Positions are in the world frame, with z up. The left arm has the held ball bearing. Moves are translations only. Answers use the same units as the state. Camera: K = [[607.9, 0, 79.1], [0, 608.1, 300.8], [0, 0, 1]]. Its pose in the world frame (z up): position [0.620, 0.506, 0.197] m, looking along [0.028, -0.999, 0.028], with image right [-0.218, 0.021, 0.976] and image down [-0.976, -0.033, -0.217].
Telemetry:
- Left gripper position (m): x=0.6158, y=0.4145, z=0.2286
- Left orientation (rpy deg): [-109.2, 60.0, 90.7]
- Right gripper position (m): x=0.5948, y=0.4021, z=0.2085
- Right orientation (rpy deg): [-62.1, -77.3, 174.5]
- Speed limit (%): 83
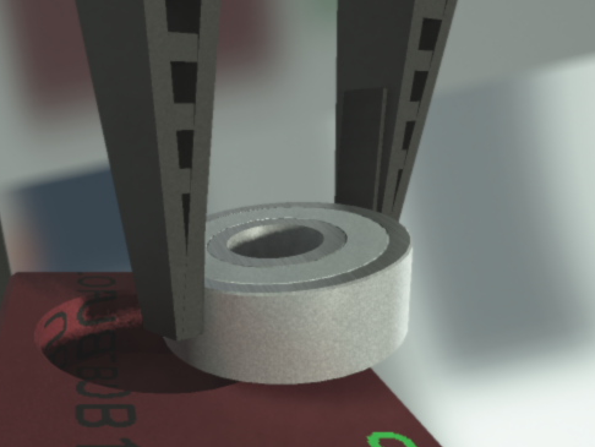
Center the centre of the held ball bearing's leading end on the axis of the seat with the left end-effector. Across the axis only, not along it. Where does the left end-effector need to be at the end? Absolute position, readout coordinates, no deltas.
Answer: x=0.6208, y=0.4122, z=0.2102
